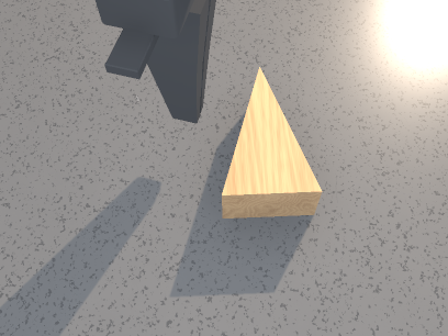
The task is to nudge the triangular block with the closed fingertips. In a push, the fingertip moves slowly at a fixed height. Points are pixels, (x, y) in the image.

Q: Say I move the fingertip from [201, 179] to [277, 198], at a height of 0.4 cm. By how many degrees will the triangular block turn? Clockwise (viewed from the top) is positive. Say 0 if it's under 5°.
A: -45

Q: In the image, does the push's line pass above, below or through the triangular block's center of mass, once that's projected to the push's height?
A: Below it

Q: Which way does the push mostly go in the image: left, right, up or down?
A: right
